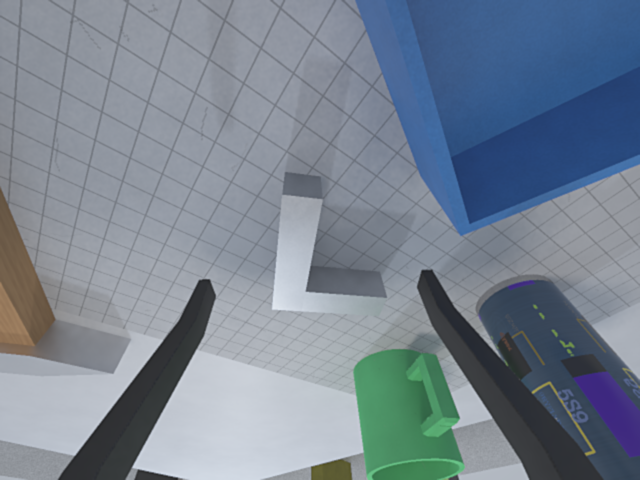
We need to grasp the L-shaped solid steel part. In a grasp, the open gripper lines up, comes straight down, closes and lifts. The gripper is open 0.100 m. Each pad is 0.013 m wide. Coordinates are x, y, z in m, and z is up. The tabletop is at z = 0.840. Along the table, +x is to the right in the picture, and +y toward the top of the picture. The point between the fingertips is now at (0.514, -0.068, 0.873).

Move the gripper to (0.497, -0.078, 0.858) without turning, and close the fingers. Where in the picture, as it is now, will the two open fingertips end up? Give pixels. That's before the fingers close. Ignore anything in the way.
(193, 279) and (375, 271)

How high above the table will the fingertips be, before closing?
0.018 m

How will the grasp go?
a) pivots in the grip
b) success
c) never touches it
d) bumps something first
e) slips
b
